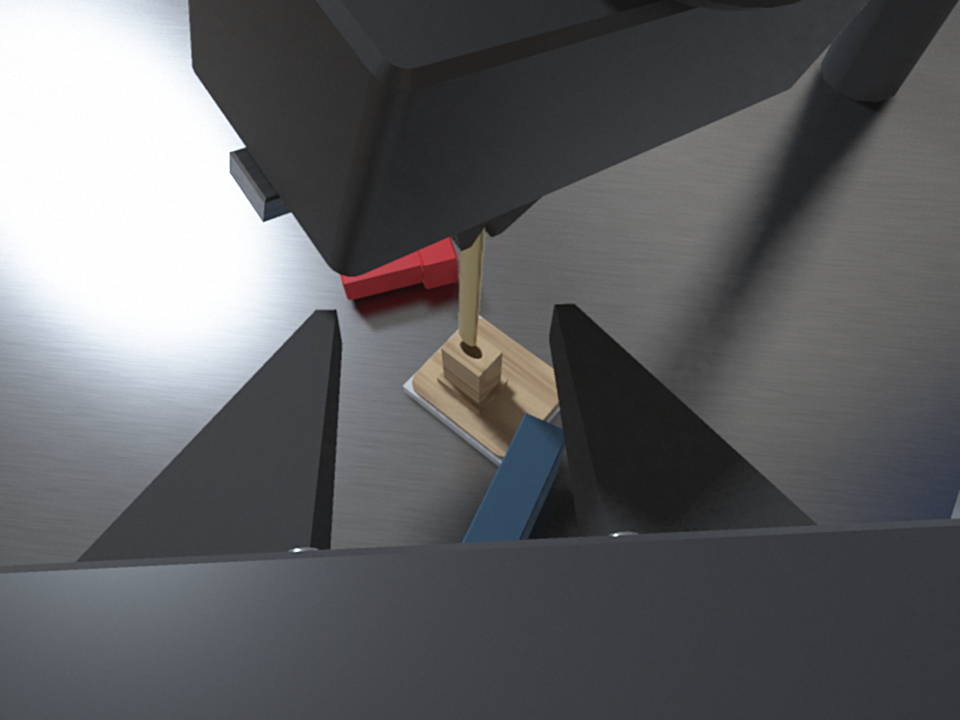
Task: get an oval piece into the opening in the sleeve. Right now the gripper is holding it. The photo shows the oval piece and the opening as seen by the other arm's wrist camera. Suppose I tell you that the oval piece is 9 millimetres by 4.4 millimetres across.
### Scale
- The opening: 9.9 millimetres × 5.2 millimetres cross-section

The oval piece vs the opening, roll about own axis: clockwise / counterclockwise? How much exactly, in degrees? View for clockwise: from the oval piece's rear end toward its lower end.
Clockwise, 11°
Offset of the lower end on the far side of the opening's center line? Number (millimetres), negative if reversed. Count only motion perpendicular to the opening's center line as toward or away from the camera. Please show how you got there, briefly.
Lower end at (467, 337), opening at (471, 349)
Gap along the axis ≈ 10.3 mm
Pushed straight in, it lands at (467, 350)
Its miss has a component of 1.0 px toward the camera
Scale that way ≈ 2.37 px/mm
Offset = 1.0 / 2.37 = 0.4 mm
Answer: -0.4
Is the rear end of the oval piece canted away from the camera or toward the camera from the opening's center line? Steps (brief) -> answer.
Lower end at (467, 337)
50 mm back along its center line: (471, 260)
If it were straight, that would be at (464, 254)
The difference has a component of 6.1 px toward the camera
At about 2.8 px/mm, that's 6.1 / 2.8 = 2.2 mm
Its rear end leans asin(2.2 / 50) = 3° that way, so its lower end points away from the camera
Answer: Toward
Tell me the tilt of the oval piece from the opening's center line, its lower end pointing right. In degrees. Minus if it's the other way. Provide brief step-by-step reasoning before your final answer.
Lower end at (467, 337)
50 mm back along its center line: (471, 260)
If it were straight, that would be at (464, 254)
The difference has a component of 6.7 px right
At about 3.41 px/mm, that's 6.7 / 3.41 = 2.0 mm
Its rear end leans asin(2.0 / 50) = 2° that way, so its lower end points left
Answer: -2
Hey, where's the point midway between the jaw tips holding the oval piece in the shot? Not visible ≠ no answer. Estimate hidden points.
(470, 230)
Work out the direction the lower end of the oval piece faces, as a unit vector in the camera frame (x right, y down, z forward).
[-0.04, 0.42, 0.91]
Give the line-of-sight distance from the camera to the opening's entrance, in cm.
25.8 cm
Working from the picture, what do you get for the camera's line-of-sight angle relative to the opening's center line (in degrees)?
28°
